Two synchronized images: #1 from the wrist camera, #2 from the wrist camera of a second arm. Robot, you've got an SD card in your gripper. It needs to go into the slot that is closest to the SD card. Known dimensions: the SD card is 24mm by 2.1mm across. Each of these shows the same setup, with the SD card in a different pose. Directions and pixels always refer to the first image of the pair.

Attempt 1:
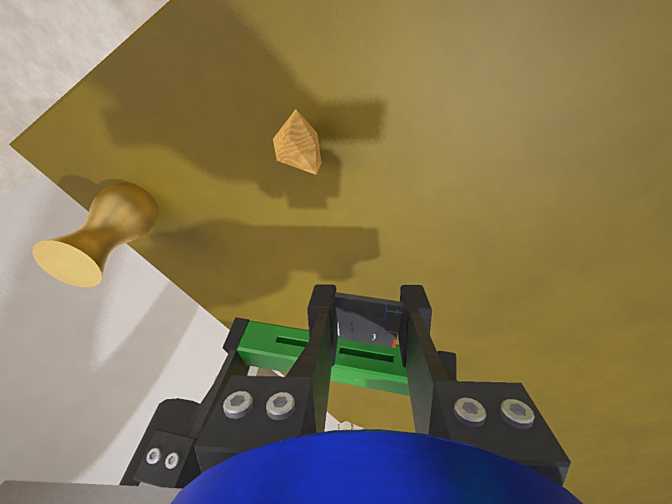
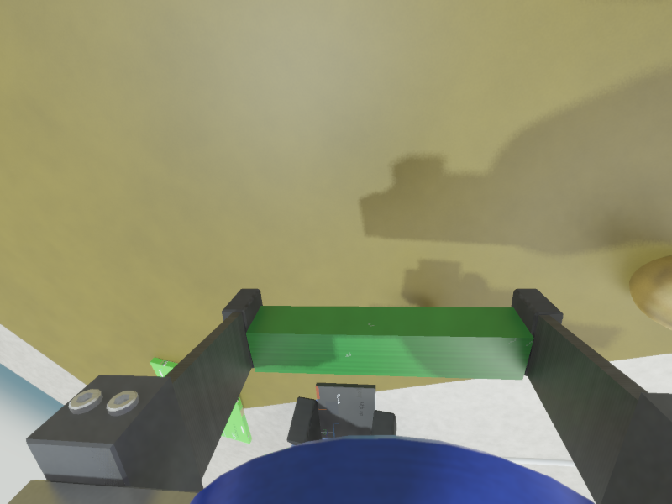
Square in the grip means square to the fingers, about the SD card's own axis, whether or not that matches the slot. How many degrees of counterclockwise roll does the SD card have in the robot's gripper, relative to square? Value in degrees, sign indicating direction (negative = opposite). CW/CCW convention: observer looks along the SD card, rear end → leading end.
-9

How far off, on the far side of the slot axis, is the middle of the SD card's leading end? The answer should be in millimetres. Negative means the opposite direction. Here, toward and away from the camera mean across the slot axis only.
-0.1

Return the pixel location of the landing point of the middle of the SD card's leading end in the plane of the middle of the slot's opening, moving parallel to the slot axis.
(366, 354)

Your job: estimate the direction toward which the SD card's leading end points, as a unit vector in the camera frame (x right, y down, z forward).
[0.04, 0.66, 0.75]

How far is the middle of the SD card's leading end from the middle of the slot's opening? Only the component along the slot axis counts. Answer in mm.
13.4 mm

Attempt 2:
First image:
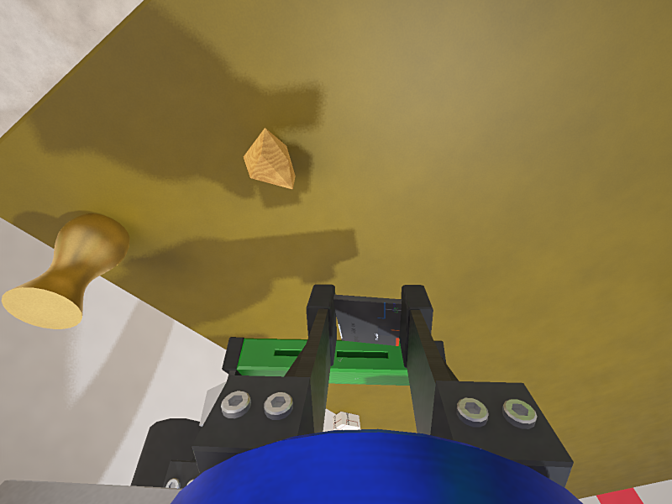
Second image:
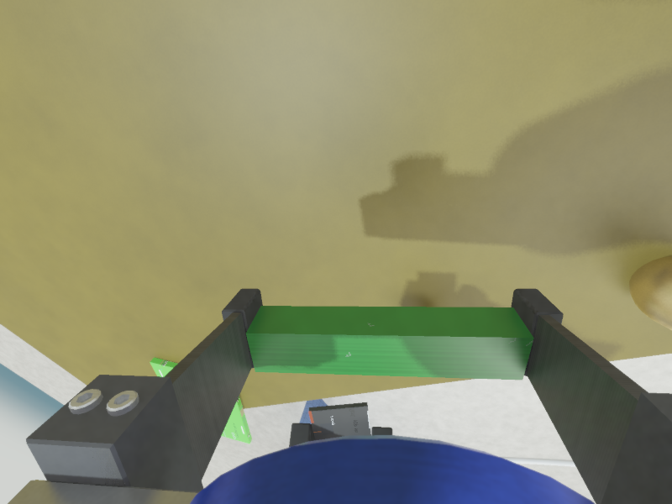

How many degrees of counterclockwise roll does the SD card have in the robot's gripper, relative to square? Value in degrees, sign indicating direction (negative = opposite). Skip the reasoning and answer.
-6

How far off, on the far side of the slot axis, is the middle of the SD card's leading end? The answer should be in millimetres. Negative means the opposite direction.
-3.0

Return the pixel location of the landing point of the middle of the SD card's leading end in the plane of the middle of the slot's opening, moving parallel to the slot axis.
(369, 360)

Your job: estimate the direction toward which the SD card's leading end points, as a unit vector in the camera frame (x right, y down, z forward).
[0.10, 0.67, 0.74]

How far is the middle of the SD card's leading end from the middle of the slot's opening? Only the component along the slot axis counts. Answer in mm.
22.3 mm
